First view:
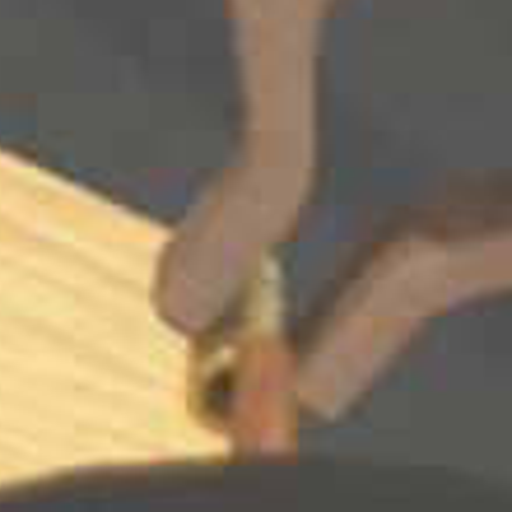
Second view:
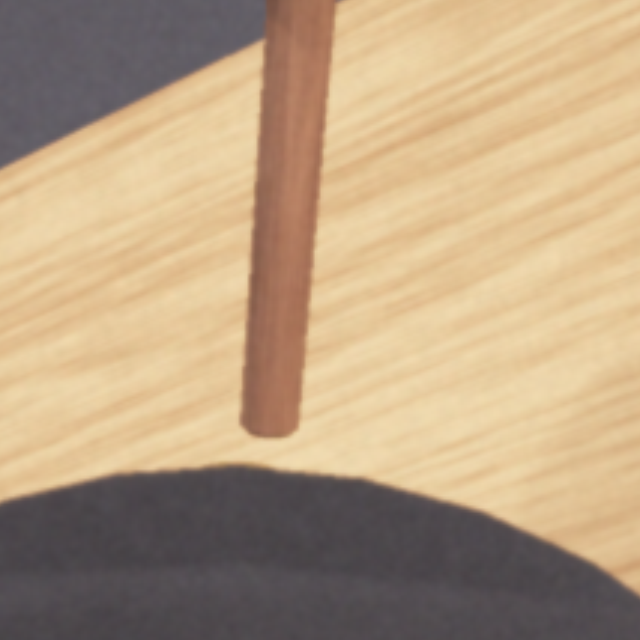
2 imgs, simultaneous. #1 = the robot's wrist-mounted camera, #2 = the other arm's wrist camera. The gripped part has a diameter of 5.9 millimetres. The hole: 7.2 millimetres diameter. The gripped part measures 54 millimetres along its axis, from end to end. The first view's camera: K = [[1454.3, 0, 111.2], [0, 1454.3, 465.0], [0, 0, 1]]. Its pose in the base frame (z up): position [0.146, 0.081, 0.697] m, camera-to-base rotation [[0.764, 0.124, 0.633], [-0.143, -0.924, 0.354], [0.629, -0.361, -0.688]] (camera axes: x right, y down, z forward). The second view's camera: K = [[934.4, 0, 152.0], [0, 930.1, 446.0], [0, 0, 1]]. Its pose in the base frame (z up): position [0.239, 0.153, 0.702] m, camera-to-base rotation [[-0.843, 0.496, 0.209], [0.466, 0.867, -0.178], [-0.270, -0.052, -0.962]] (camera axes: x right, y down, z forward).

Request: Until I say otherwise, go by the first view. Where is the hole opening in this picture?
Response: (234, 397)
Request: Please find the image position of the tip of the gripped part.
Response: (262, 356)
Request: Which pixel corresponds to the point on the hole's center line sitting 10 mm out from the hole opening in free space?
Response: (232, 447)
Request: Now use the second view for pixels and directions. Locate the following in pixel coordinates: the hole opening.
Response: (237, 474)
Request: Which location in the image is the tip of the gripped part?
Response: (268, 431)
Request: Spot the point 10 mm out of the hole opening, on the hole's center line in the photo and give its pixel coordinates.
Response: (239, 386)
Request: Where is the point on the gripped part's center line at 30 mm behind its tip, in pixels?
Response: (293, 109)
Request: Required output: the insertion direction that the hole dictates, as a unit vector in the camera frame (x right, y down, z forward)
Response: [0.01, 0.96, 0.27]
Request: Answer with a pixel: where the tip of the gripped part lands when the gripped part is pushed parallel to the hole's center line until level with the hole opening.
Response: (266, 502)
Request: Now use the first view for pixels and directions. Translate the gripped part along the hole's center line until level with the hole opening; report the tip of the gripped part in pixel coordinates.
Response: (262, 321)
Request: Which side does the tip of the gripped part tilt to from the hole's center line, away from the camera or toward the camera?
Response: away
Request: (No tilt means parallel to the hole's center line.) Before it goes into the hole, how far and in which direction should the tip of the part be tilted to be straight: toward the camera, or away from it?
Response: 5° toward the camera
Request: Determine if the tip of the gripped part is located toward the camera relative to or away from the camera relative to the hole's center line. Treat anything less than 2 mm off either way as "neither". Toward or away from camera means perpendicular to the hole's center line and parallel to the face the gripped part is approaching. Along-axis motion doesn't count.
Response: toward
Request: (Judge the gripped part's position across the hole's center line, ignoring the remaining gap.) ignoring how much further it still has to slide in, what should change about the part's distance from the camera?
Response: make it farther
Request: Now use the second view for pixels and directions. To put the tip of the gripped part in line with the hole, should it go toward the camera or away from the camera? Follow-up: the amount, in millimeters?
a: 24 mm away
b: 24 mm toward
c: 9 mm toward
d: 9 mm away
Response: d
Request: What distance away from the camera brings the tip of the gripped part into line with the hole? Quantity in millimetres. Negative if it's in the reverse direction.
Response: 9
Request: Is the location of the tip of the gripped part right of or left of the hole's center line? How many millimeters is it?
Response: right, 3 mm
